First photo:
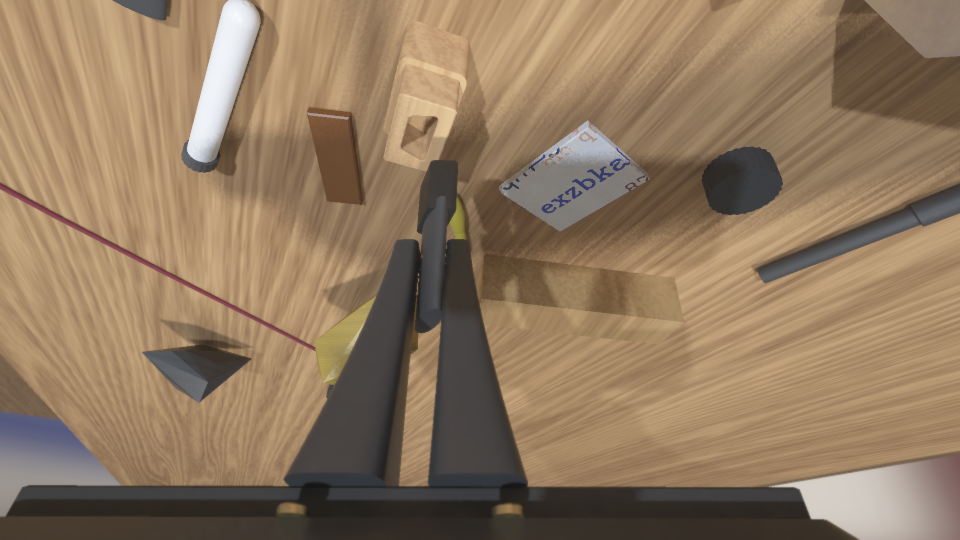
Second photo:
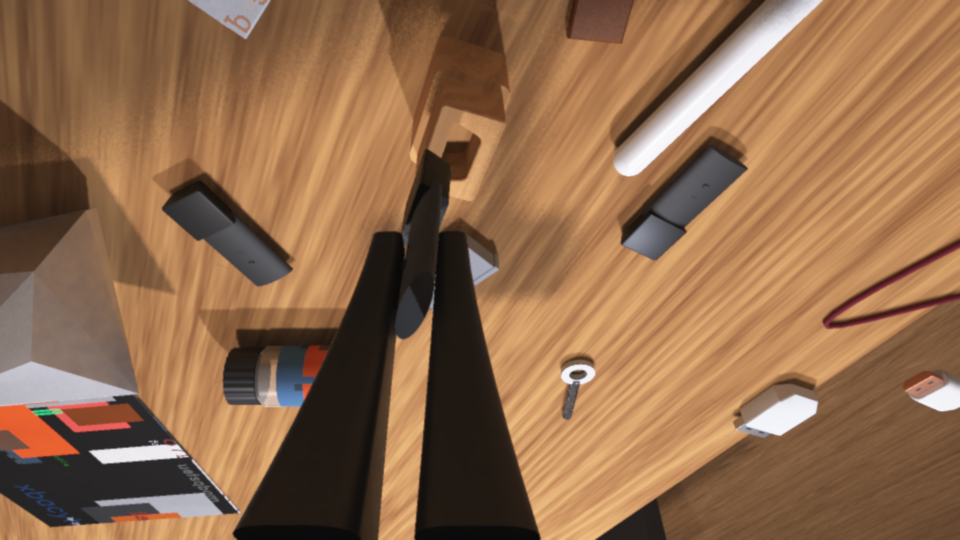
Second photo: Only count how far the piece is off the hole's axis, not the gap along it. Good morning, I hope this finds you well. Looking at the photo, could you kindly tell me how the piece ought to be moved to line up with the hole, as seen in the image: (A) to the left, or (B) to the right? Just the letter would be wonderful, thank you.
B

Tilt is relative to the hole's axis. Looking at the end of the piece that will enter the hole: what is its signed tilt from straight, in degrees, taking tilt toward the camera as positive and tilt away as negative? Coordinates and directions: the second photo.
-6°

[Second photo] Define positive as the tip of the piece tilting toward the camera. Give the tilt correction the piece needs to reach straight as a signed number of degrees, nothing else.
6

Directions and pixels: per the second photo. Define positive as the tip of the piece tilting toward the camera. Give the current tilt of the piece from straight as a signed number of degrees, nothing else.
-6

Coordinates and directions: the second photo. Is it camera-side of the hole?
Yes.

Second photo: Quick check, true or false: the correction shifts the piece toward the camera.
False

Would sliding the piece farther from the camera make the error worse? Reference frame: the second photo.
No

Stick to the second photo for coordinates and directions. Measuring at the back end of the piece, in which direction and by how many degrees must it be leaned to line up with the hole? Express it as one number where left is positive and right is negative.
-2°

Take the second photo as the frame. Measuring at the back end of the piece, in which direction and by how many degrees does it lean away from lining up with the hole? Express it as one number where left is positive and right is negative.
+2°
